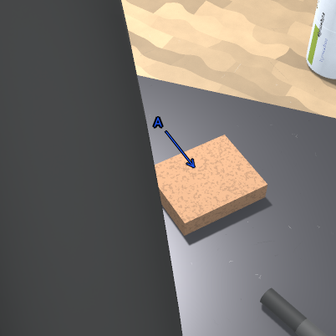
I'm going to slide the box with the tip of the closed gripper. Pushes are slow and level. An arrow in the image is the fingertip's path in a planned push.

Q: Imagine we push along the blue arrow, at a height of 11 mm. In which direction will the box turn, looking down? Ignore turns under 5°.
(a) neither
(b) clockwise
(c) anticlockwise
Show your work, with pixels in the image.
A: The push goes from (166, 131) to (193, 166).
In the image, it goes mostly down.
The center of mass is at (205, 183).
The push's line passes through the center of mass.
Pushing down, through the center of mass, slides it with almost no turn.
Answer: a
